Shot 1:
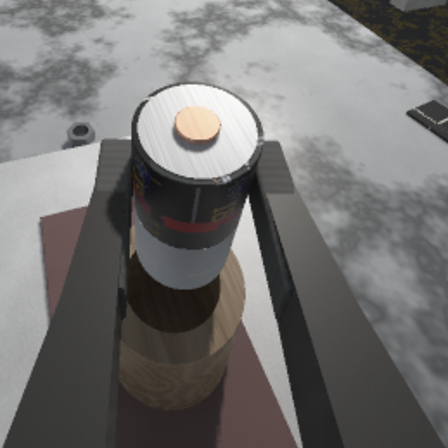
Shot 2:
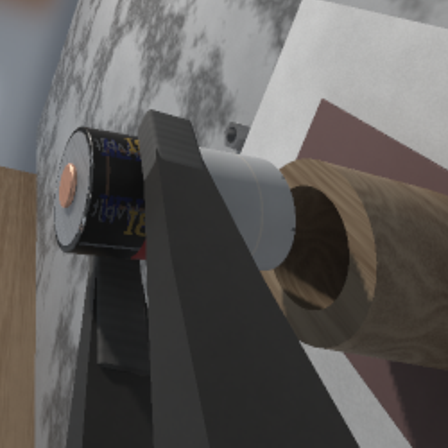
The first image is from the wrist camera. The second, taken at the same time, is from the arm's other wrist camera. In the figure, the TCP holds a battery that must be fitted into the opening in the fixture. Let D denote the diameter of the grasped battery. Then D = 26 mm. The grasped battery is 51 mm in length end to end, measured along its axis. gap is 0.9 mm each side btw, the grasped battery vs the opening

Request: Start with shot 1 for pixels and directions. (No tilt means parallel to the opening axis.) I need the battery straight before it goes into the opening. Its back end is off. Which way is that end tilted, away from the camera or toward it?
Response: Toward the camera.
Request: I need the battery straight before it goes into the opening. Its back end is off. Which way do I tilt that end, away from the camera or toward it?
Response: Away from the camera.
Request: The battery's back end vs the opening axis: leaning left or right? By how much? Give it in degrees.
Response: Right, 1°
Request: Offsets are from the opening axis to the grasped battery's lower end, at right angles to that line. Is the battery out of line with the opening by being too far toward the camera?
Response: No
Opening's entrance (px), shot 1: (172, 279)
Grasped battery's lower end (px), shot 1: (181, 240)
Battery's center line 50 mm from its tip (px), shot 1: (197, 126)
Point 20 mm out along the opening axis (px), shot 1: (174, 241)
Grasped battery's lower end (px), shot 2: (257, 211)
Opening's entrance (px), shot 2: (304, 243)
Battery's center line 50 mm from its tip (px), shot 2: (70, 185)
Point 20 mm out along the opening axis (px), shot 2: (234, 228)
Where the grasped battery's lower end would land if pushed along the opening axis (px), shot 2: (301, 221)
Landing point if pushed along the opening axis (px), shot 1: (179, 263)
